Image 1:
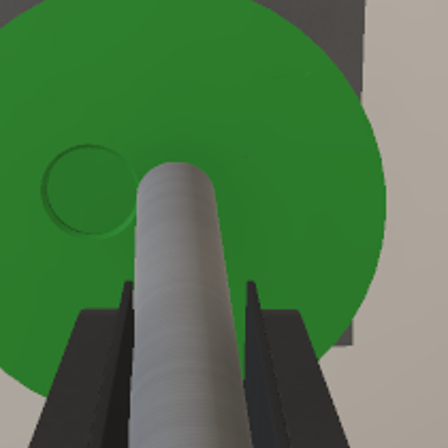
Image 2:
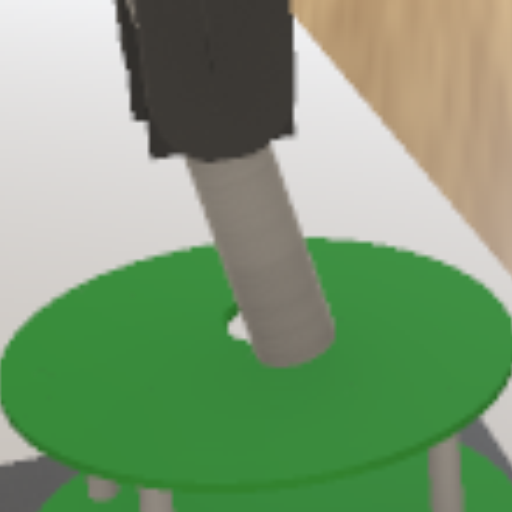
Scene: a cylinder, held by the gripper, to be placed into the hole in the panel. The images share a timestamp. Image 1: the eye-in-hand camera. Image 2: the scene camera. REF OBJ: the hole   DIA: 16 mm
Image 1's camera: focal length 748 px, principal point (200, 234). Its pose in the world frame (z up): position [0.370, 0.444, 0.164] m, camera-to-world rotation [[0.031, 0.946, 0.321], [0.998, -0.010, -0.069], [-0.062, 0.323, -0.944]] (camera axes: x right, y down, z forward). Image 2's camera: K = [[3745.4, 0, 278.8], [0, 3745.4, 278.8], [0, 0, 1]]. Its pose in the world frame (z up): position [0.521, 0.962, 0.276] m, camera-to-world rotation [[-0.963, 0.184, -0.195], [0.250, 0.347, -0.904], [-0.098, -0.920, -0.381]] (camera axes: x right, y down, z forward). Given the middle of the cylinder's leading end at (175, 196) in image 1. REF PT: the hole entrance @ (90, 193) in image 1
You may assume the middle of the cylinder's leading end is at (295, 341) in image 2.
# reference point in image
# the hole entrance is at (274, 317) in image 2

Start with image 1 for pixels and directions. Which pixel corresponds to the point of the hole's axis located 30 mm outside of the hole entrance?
(63, 252)
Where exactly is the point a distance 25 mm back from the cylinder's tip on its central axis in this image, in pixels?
(180, 280)
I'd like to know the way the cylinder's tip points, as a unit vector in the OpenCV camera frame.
[-0.06, -0.53, 0.85]
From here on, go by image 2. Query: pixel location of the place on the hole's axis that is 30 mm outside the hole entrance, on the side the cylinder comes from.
(259, 149)
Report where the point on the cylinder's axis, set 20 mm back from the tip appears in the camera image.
(258, 238)
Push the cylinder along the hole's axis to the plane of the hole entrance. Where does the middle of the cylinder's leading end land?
(297, 357)
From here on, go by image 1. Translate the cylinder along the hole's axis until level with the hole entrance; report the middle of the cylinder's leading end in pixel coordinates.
(176, 192)
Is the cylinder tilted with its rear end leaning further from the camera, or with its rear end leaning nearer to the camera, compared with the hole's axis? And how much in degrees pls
12° further
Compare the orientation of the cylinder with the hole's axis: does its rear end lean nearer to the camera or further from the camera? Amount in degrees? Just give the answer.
12° further
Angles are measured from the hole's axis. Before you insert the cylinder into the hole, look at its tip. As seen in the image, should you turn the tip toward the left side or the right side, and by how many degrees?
The right side, 6 degrees
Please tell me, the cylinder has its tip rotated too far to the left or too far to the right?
Too far to the left.
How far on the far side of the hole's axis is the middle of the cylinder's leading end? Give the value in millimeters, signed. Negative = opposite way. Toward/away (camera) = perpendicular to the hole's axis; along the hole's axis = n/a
-4
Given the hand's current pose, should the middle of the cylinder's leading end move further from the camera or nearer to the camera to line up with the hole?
Further
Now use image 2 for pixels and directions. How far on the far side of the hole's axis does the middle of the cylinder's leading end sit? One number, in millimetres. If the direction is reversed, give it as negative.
-15
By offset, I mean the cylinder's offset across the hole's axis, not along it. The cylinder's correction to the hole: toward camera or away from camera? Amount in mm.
Away from camera, 15 mm.
